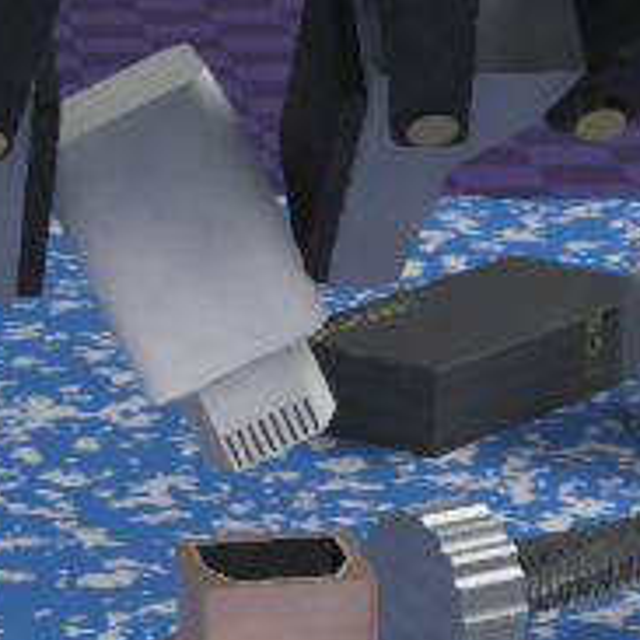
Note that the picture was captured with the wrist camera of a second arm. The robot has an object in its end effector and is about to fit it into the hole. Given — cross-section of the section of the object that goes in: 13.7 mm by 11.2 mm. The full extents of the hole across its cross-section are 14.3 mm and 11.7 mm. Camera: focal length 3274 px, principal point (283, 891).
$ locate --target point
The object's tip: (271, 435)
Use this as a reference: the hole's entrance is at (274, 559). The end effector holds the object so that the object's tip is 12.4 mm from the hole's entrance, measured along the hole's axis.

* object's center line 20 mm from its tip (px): (186, 254)
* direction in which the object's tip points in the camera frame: [0.40, 0.79, 0.46]
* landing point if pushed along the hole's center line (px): (271, 555)
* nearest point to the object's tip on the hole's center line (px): (274, 439)
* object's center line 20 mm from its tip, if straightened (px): (272, 232)

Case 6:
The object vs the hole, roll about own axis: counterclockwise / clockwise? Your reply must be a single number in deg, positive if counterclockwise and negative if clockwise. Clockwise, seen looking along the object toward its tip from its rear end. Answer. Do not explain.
-1.2

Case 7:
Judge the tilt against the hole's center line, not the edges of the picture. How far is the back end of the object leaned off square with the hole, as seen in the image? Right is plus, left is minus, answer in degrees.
-23.9°

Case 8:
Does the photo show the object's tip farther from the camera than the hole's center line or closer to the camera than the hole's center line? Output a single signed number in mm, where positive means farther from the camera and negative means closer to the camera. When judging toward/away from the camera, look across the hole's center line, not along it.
1

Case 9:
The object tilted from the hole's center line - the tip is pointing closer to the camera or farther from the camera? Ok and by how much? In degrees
4.5° farther

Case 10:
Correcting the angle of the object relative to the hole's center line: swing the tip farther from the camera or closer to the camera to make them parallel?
closer
